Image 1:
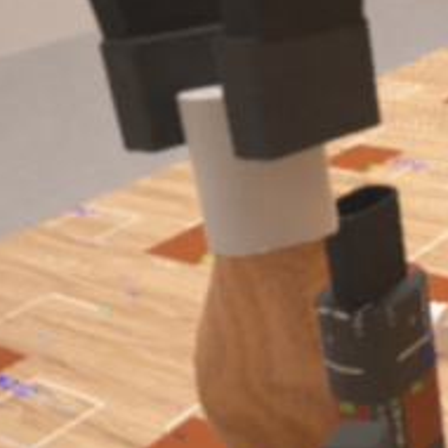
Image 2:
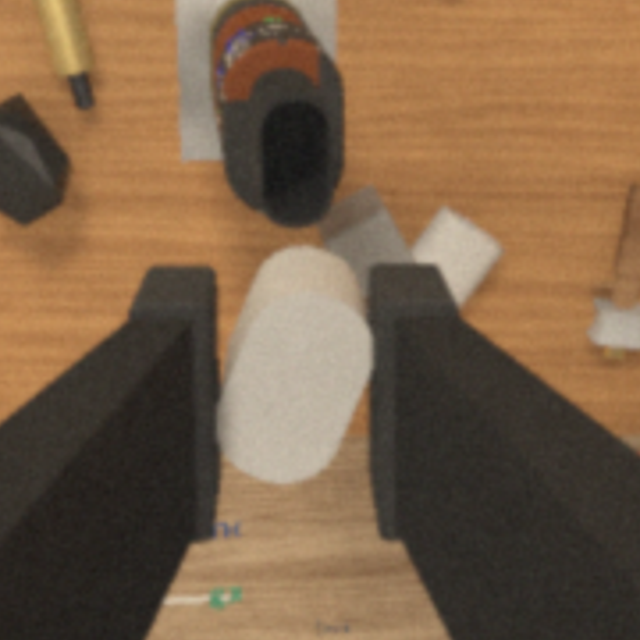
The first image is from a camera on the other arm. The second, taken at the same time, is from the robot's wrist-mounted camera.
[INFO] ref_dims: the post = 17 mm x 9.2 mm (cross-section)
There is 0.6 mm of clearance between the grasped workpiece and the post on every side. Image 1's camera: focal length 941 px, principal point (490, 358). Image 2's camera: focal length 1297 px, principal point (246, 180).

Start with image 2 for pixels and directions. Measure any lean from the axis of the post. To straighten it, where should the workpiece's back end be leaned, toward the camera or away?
It should be leaned away from the camera.

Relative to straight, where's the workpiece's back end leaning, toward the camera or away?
It's leaning toward the camera.

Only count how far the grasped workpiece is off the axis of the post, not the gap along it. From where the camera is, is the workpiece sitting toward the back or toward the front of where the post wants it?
back

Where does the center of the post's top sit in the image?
(295, 161)

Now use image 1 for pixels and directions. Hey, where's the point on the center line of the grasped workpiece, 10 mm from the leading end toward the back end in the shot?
(264, 177)

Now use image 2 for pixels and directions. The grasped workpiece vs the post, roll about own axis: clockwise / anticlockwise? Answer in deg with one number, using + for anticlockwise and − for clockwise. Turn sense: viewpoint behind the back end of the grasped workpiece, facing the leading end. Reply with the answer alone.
-23

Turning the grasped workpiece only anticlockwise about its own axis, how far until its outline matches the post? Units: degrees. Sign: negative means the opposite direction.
23

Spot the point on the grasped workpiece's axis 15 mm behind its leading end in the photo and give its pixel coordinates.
(293, 364)

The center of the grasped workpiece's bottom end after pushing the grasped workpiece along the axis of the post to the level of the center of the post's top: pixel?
(292, 325)

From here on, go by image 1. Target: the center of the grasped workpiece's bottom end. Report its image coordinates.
(274, 237)

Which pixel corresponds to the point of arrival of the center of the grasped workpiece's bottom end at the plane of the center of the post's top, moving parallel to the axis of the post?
(276, 244)

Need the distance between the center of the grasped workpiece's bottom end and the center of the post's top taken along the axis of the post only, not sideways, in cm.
0.13 cm

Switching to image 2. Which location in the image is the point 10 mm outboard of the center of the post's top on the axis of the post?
(303, 182)

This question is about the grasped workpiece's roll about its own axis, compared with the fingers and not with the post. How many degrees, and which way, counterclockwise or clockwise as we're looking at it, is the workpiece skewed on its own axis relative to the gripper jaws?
23 degrees clockwise

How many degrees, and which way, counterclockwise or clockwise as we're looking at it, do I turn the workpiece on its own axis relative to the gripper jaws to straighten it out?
23 degrees counterclockwise

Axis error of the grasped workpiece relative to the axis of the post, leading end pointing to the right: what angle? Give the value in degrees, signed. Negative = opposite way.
3

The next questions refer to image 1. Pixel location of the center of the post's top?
(359, 200)

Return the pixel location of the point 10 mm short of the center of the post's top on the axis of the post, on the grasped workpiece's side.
(351, 146)

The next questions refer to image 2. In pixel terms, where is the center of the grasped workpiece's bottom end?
(293, 328)

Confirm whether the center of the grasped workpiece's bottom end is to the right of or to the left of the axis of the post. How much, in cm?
Left, 0.61 cm

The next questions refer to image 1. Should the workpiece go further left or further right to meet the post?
right

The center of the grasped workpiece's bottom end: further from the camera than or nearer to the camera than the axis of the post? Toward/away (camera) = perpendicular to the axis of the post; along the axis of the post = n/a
Nearer

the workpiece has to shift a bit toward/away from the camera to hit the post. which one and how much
away, 14.5 mm
